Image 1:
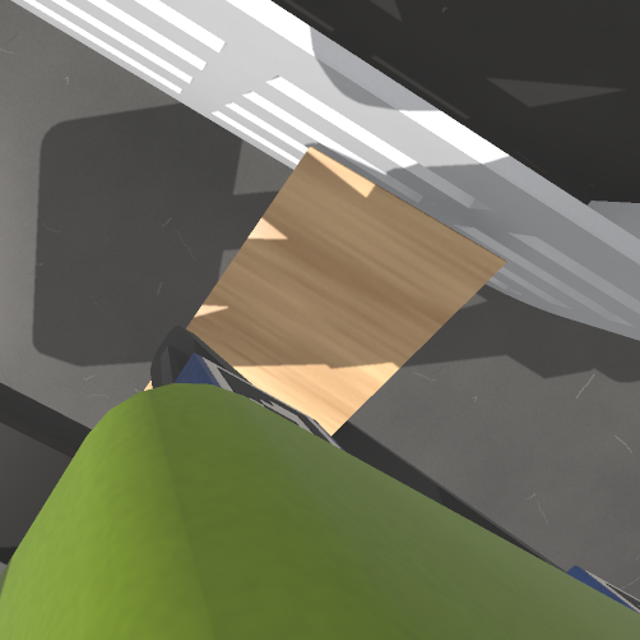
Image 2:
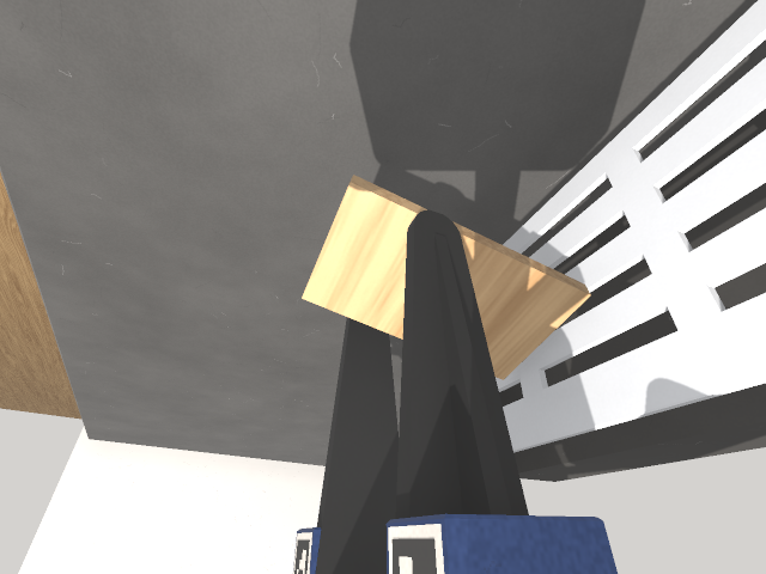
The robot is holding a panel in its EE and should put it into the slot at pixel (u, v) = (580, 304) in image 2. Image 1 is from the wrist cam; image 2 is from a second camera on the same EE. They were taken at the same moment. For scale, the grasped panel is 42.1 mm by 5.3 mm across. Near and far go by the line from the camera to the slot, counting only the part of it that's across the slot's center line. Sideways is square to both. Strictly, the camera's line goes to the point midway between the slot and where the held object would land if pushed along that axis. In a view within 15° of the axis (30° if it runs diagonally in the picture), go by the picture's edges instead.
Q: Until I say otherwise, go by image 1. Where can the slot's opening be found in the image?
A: (339, 150)
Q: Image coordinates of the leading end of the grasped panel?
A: (404, 200)
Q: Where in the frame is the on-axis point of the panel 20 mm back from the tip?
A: (333, 286)
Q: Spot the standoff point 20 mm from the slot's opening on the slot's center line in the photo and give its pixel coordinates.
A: (279, 243)
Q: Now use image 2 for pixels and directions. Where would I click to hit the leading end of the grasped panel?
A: (541, 336)
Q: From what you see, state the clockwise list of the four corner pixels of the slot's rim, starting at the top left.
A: (529, 325), (642, 253), (652, 273), (533, 343)
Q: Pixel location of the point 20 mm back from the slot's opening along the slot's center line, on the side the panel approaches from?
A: (526, 288)
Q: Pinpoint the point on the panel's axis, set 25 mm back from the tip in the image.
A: (473, 306)
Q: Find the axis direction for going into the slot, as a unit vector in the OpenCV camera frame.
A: [0.92, 0.23, 0.30]
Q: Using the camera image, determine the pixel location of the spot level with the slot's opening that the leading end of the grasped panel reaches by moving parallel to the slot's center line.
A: (547, 337)
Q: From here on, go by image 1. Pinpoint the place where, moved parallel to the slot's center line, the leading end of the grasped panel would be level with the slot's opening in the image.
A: (413, 188)
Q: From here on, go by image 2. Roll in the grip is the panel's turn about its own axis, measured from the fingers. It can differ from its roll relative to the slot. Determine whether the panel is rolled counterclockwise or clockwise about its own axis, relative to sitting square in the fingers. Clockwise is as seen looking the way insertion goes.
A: counterclockwise
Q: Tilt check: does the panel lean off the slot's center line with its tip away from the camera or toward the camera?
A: toward
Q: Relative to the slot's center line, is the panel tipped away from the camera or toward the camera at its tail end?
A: away
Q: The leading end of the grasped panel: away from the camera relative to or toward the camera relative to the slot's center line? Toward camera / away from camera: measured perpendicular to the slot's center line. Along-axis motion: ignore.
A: away
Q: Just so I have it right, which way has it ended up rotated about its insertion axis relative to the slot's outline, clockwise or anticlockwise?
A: Anticlockwise
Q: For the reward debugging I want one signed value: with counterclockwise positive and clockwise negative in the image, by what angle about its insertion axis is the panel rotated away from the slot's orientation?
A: 16.2°
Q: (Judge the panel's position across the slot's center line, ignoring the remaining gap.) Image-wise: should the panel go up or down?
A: Up
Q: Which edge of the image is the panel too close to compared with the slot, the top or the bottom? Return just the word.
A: bottom
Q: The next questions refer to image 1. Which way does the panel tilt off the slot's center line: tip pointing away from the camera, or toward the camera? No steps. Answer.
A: toward
